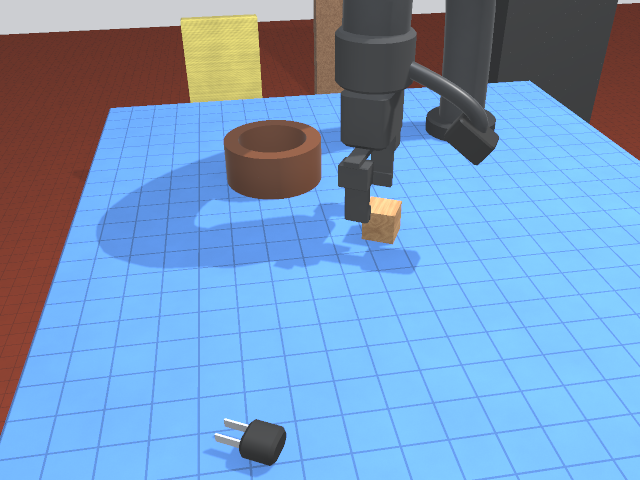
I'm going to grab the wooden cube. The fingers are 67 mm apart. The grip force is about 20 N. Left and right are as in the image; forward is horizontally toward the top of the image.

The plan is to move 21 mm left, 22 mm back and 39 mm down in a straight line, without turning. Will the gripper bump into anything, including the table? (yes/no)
yes
